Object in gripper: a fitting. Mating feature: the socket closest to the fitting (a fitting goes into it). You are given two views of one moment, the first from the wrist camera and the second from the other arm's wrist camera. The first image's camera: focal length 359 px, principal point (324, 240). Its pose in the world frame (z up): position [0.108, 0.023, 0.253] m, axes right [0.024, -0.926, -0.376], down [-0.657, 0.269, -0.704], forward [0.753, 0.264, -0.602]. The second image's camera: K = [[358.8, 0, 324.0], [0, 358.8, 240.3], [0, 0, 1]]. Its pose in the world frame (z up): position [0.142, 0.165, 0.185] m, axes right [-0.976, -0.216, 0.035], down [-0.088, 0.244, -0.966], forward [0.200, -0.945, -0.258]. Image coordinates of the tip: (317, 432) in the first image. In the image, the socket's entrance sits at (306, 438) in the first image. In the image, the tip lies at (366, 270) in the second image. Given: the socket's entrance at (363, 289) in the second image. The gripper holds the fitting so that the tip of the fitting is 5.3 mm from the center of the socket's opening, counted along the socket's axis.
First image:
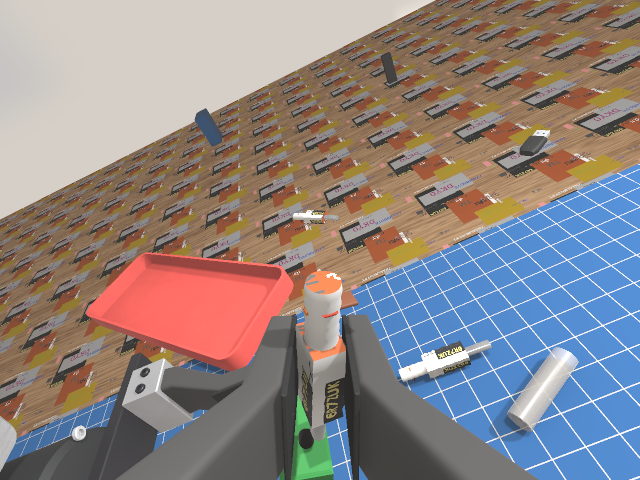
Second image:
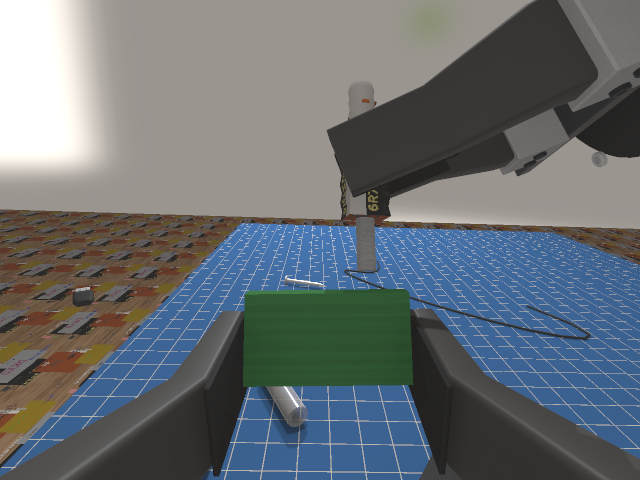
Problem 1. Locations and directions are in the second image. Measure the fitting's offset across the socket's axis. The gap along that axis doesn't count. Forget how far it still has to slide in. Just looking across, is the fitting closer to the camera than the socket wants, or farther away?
farther away

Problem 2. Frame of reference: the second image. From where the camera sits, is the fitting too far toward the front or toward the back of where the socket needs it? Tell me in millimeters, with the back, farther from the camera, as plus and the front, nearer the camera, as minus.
+3.5 mm

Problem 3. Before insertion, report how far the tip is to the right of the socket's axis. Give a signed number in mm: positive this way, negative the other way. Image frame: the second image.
1.1

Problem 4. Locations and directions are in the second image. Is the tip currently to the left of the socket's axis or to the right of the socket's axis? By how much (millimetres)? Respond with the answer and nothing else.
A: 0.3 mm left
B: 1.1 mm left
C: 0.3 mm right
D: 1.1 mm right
D

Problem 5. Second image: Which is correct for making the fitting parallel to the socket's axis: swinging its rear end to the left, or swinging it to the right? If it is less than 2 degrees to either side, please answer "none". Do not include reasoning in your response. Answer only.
none

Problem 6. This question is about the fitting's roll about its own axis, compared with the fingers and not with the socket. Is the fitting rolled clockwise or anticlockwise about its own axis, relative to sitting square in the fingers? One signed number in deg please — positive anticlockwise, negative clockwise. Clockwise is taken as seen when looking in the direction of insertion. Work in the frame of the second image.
21

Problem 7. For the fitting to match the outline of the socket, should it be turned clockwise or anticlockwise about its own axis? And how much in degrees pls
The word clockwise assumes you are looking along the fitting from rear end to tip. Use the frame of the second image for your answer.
14 degrees clockwise

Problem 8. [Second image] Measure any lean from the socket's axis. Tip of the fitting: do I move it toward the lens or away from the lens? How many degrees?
Away from the lens, 2°

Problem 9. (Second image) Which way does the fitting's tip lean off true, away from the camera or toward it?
Toward
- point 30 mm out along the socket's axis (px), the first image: (302, 377)
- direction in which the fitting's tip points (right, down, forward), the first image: [-0.03, 0.83, 0.55]
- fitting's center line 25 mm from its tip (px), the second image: (364, 186)
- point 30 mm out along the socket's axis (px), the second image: (360, 183)
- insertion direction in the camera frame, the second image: [0.01, 0.99, -0.14]
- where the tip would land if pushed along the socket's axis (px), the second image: (367, 289)
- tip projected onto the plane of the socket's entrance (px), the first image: (317, 441)

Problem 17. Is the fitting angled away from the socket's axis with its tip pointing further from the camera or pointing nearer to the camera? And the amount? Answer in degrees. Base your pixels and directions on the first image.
0 degrees

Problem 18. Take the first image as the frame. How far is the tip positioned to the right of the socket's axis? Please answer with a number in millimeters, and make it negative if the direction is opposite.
3.5

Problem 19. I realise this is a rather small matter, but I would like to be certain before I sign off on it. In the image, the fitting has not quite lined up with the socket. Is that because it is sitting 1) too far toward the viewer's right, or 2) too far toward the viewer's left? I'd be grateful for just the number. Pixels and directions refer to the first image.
1
